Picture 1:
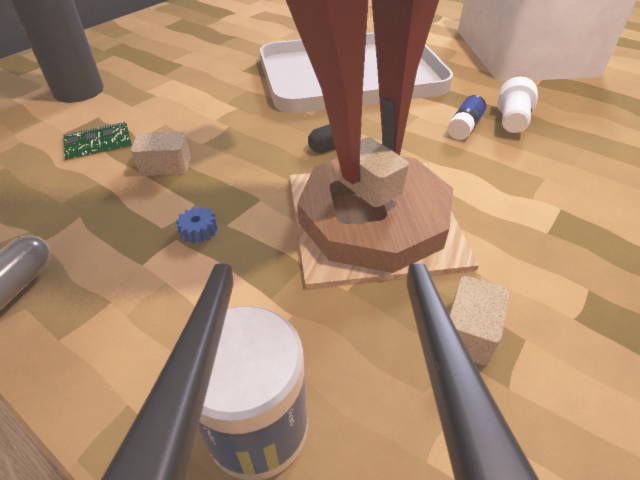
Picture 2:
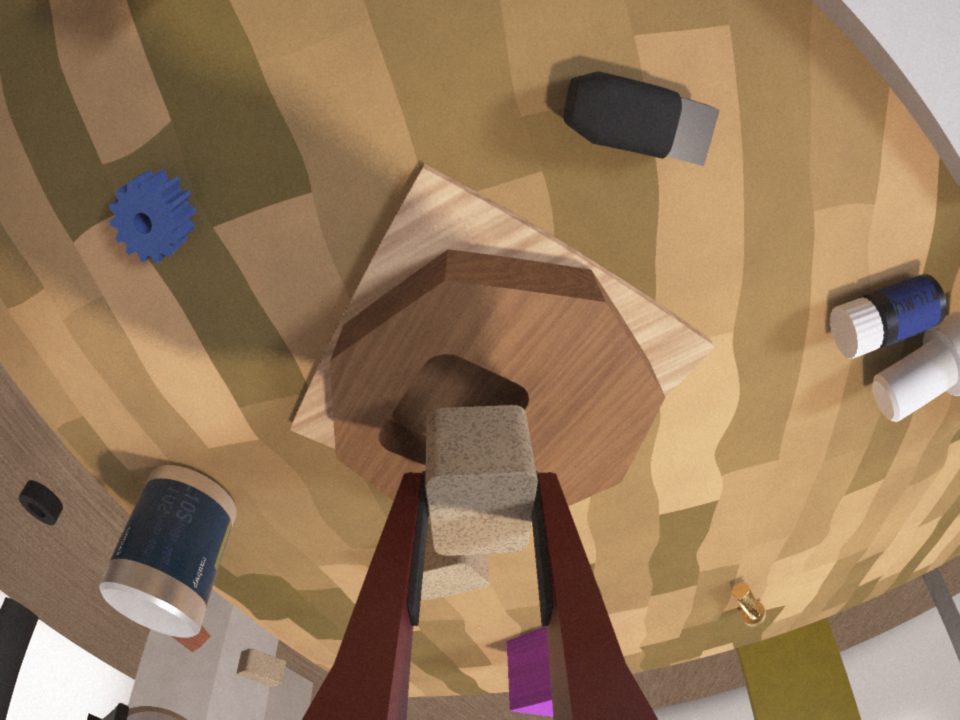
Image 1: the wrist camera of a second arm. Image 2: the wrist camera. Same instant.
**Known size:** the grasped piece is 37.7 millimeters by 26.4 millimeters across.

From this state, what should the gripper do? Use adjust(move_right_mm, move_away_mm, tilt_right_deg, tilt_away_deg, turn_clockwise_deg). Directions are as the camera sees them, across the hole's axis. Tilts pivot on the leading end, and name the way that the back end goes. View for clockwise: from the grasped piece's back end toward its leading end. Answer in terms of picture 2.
adjust(-7.7, -2.9, -3, -1, 31)
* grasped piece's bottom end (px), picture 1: (370, 185)
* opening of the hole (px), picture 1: (357, 199)
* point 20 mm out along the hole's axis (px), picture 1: (358, 175)
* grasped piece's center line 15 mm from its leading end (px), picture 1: (373, 166)
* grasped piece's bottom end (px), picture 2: (476, 452)
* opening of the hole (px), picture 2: (450, 420)
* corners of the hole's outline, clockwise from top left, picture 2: (436, 346), (539, 393), (461, 478), (371, 444)
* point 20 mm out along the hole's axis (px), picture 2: (448, 473)
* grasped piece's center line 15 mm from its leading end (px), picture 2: (479, 495)
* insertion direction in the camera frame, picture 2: [-0.01, -0.61, 0.79]
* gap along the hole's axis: 10.0 mm
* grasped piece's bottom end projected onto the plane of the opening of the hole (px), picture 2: (476, 428)
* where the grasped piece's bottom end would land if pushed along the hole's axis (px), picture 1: (369, 197)
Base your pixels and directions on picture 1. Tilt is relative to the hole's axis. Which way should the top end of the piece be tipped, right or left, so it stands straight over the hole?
It should be tipped left.
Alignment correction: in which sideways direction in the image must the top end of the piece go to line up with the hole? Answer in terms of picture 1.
Left
